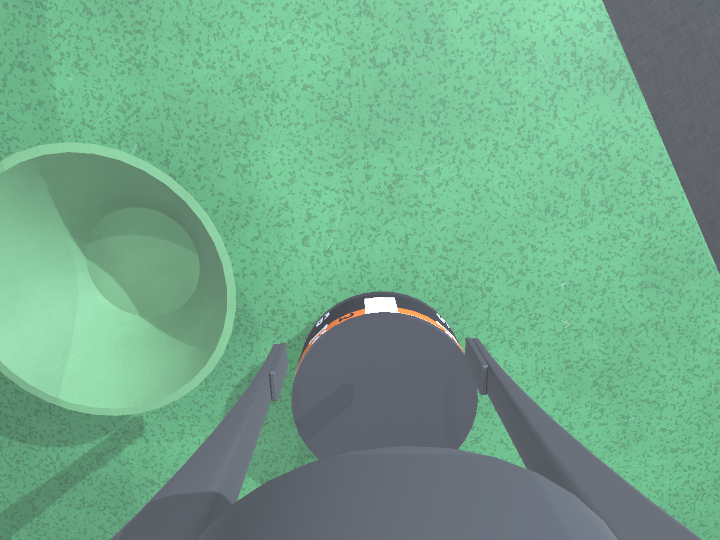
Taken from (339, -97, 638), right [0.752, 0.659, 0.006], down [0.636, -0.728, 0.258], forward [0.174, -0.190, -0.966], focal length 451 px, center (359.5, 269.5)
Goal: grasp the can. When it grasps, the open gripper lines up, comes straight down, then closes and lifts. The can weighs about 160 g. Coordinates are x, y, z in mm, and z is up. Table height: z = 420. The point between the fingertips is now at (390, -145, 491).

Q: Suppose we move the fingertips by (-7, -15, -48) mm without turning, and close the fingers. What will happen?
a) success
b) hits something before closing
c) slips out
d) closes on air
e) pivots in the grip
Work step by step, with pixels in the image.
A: Open fingertips: (270, 322) and (406, 317)
Their height above the table: 22 mm
Way in: a finger hits the can at (411, 338).
Answer: b
